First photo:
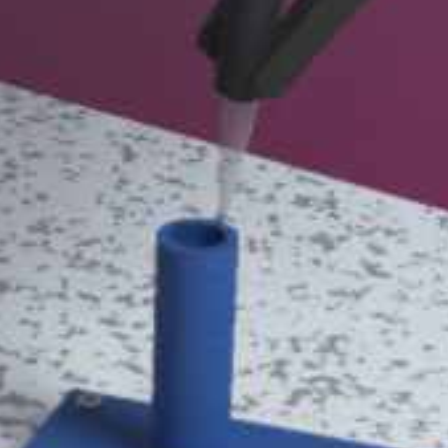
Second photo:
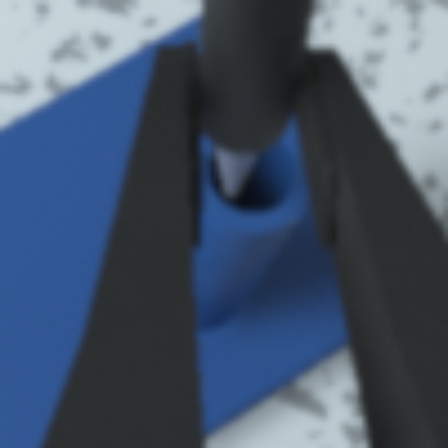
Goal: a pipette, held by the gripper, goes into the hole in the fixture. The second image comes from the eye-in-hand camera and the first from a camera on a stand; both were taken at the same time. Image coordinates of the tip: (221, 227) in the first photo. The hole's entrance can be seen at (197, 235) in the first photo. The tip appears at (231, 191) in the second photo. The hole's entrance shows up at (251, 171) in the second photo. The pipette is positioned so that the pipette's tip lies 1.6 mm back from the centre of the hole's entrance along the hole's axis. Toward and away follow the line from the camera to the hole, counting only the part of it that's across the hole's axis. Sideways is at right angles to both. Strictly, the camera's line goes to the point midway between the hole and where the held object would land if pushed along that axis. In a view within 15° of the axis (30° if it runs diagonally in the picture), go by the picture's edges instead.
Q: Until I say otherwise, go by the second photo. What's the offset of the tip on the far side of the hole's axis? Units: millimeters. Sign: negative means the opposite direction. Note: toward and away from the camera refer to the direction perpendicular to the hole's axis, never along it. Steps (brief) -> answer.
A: The second photo: tip at (231, 191), hole at (251, 171)
The first photo: tip at (221, 227), hole at (197, 235)
Let g be the gap along the axis, d the offset away from the second photo's camera, and s the offset to the right in the second photo
s ≈ -0.9 mm
In the second photo it looks -2.7 mm out along the axis: 0.37 g + 0.93 d + 0.01 s = -2.7
In the first photo it looks 1.4 mm out along the axis: 0.91 g - 0.09 d + 0.41 s = 1.4
Solving: g = 1.6 mm, d = -3.5 mm
=> -3.5
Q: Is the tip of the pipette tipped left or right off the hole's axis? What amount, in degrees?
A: 5° right
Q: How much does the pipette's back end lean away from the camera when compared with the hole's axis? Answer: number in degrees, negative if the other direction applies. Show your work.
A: If it were straight, the pipette would be seen about 21° from end-on
It's seen about 18° from end-on
Its back end leans 21 - 18 = 3° towards the camera, so its tip points away from the camera
=> -3
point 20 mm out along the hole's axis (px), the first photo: (201, 113)
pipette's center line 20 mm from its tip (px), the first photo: (238, 110)
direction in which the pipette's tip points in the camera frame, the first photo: [-0.09, 0.81, 0.58]
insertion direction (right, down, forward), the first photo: [0.00, 0.86, 0.51]
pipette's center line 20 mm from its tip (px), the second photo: (241, 123)
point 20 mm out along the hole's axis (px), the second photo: (289, 97)
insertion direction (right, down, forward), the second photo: [-0.13, 0.50, 0.86]
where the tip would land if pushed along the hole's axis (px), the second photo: (228, 196)
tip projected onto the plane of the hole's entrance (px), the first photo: (220, 236)
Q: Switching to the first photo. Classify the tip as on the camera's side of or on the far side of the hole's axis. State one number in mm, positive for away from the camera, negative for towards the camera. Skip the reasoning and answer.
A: -0.1
